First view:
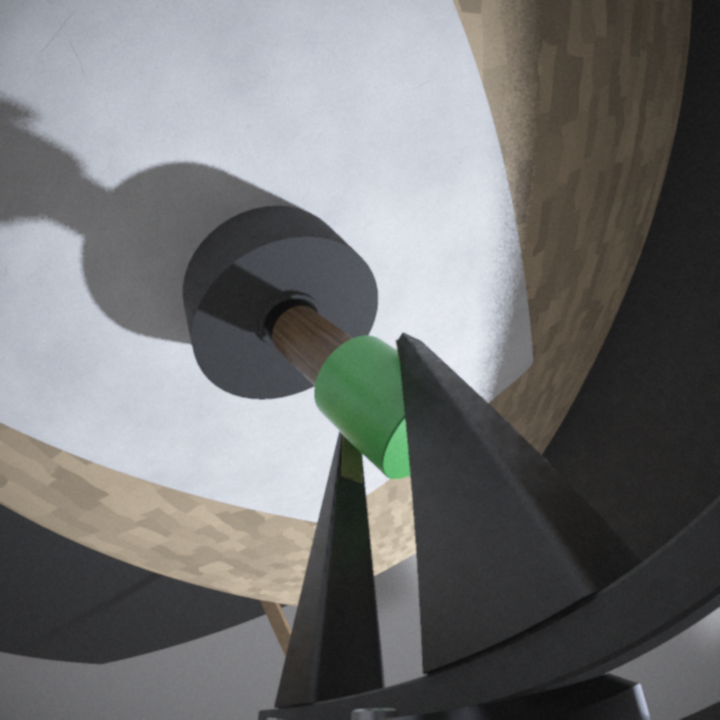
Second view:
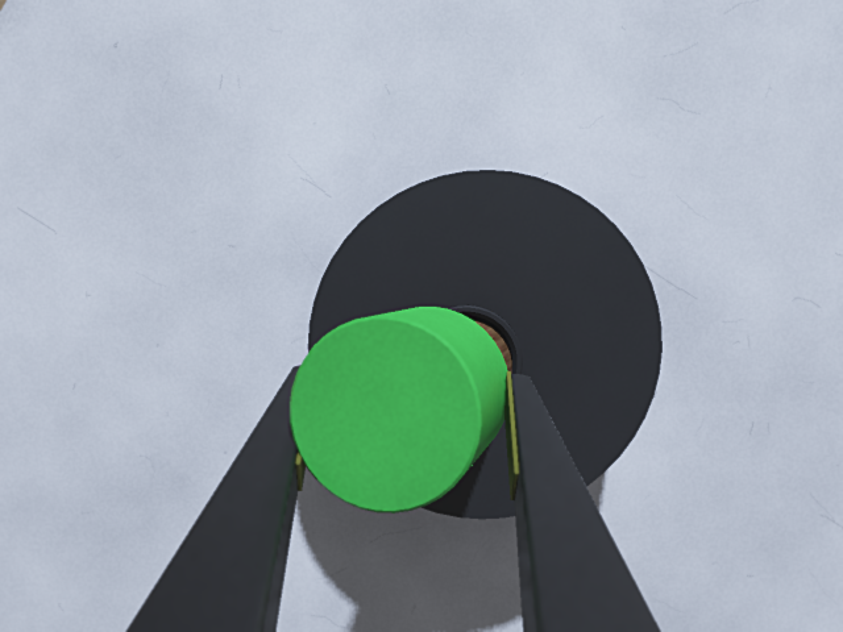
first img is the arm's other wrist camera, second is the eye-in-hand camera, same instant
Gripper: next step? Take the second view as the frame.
Tilt the held rod's rear end 13 degrees to the right and 5 degrees toward the bottom of the picture, pivoting on its tip. Then push it straight in.
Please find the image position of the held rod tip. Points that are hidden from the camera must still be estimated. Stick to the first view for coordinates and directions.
x=295, y=330
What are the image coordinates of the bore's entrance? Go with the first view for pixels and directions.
x=290, y=322
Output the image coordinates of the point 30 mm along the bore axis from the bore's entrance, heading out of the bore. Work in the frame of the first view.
x=319, y=372
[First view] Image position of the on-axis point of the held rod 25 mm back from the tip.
x=329, y=358
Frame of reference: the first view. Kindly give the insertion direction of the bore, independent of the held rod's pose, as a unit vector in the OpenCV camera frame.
[-0.46, -0.64, 0.61]
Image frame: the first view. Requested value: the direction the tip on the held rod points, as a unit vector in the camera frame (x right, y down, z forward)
[-0.60, -0.45, 0.66]
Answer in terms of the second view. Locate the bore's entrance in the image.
x=465, y=362
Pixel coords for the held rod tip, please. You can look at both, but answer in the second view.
x=466, y=365
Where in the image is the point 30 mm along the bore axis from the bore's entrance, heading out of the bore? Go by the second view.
x=473, y=390
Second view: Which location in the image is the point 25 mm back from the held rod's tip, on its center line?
x=444, y=378
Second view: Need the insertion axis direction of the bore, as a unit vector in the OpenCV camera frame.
[0.00, -0.14, 0.99]
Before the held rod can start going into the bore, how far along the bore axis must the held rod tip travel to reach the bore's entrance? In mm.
5 mm
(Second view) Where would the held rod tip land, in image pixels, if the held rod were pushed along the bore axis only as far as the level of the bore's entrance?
x=465, y=361
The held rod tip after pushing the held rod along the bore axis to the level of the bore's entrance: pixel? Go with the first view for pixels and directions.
x=291, y=322
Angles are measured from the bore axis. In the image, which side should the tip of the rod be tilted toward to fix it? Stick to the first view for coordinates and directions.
Right
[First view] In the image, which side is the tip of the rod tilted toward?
Left
